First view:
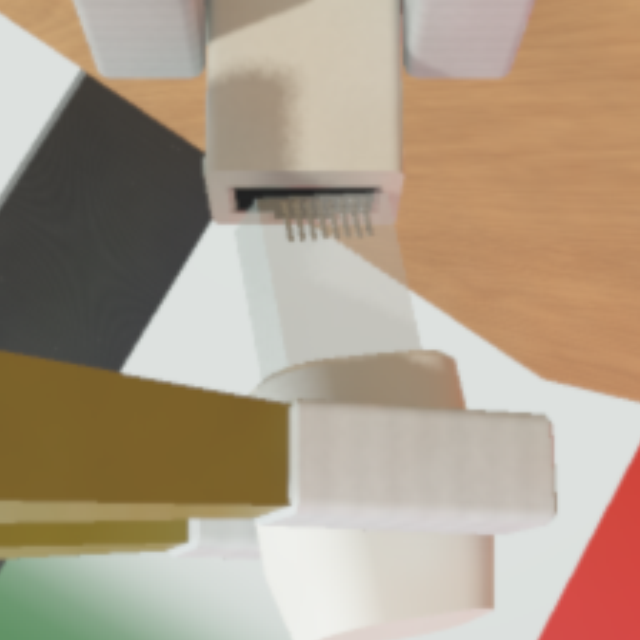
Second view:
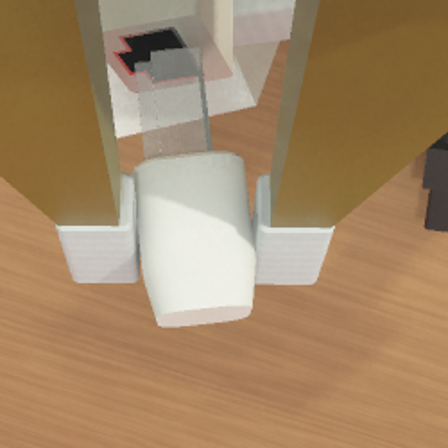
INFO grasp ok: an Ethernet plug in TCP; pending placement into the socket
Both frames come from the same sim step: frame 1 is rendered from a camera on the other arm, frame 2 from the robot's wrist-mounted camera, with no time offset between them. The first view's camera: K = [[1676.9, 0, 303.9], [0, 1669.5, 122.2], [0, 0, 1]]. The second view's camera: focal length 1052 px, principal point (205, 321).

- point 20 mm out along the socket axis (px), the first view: (304, 434)
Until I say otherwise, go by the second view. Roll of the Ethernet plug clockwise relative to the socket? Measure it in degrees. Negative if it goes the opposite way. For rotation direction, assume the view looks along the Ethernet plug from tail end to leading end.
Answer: 18.9
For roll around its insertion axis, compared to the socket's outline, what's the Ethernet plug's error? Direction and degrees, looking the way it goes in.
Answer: Clockwise 18.9°
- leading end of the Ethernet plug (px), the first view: (309, 209)
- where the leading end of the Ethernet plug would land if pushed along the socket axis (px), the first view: (309, 193)
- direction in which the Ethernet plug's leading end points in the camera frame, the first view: [-0.19, -0.90, 0.39]
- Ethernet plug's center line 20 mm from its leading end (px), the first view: (356, 440)
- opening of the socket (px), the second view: (162, 56)
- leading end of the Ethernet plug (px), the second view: (175, 65)
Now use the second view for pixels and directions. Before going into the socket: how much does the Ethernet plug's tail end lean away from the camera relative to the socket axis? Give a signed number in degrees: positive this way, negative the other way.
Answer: 8.8
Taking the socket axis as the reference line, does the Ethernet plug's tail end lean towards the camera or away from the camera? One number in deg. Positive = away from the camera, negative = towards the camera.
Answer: 8.8
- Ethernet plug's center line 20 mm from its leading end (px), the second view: (191, 207)
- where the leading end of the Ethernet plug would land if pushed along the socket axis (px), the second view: (175, 56)
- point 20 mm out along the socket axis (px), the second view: (160, 190)
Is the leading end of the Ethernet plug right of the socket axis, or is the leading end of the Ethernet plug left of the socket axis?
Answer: right
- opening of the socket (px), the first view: (304, 199)
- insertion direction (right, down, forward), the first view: [0.00, -0.94, 0.34]
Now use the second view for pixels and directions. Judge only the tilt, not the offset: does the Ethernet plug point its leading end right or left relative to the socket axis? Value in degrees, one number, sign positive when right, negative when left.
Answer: -7.1
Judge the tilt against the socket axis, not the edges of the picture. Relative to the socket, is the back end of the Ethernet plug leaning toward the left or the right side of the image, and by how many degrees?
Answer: Toward the right side, 7.1 degrees
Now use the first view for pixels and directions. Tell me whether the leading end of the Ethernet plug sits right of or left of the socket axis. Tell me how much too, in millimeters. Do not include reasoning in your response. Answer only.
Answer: 0.5 mm right
